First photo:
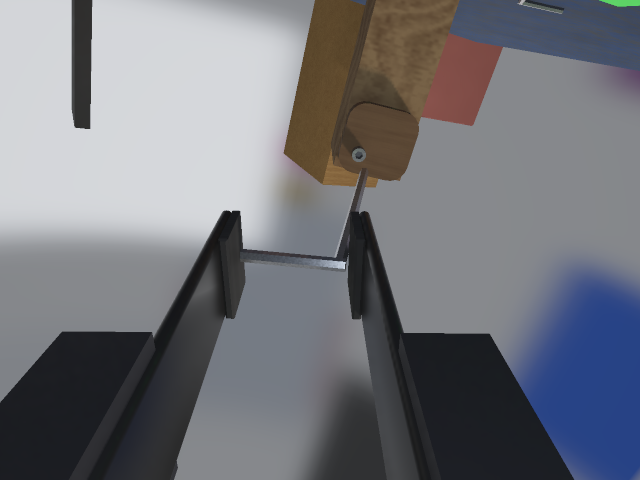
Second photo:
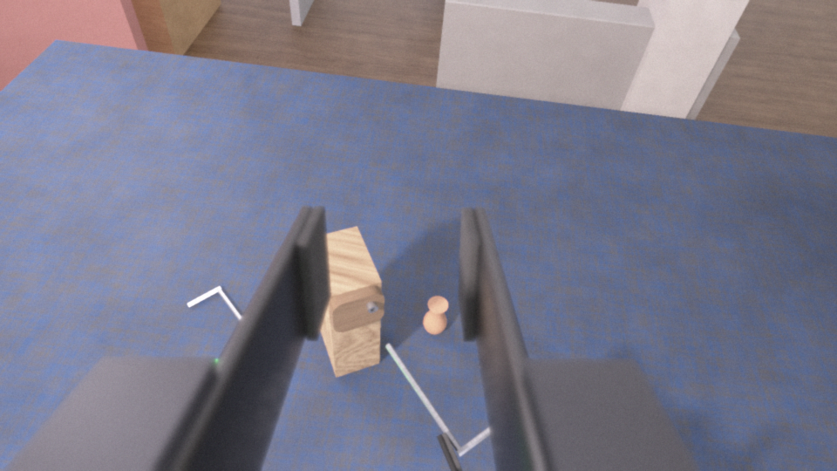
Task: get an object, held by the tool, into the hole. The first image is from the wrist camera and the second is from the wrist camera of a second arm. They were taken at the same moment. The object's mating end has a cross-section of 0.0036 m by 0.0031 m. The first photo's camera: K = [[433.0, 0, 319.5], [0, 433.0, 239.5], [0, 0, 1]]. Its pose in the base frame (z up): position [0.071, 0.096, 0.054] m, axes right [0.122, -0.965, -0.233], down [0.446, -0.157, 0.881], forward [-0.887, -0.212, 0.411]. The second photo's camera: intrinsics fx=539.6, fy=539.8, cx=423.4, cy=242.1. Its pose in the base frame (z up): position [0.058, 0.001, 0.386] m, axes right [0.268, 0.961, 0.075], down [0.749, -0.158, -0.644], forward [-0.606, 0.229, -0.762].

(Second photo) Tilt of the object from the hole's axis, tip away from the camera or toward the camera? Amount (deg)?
Away, 3 degrees
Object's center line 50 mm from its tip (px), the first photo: [350, 222]
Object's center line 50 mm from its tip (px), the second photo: [433, 411]
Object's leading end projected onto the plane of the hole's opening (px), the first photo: [358, 155]
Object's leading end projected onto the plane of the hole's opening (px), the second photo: [373, 309]
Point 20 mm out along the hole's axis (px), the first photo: [363, 166]
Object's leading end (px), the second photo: [387, 345]
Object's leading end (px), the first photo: [364, 171]
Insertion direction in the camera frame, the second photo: [-0.38, -0.72, 0.57]
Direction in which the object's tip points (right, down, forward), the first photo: [0.18, -0.46, 0.87]
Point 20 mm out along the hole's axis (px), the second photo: [384, 336]

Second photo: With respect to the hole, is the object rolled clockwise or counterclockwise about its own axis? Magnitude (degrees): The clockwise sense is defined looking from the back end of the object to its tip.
Can't tell exactly from this view: somewhere between 13 degrees clockwise and 18 degrees counterclockwise. I'd look again from closer, or from another side.
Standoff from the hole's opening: 27 mm
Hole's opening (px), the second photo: [373, 309]
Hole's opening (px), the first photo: [359, 155]

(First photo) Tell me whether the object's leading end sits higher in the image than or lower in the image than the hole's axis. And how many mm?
0 mm
